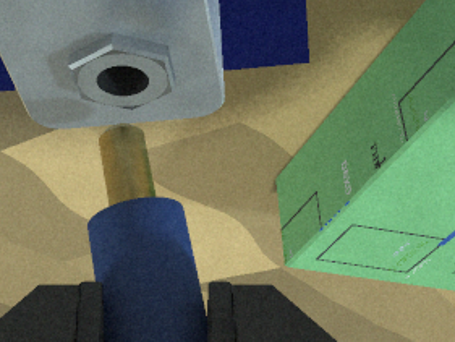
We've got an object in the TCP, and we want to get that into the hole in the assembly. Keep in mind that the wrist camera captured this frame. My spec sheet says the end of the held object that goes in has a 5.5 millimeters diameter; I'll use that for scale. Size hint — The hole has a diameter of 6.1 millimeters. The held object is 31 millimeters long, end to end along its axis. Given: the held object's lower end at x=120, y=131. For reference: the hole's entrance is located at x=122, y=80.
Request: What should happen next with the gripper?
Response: Swing the object's rear end 11° to the left and 4° toward the viewer, pivoting on its tip. Shift the object 8.1 mm toward the viewer. Then guide it straight in.
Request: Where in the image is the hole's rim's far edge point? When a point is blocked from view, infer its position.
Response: x=122, y=95
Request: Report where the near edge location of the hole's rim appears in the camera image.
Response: x=123, y=65
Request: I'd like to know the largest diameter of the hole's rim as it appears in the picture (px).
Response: 53 px
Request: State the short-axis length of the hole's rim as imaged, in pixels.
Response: 30 px
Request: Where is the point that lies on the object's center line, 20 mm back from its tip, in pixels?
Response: x=150, y=298
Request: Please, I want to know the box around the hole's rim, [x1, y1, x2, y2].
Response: [96, 65, 149, 95]
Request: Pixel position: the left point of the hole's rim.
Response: x=96, y=80
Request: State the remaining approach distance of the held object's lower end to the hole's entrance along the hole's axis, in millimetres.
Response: 1.6 mm
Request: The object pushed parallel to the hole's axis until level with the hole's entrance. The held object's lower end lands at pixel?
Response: x=120, y=119
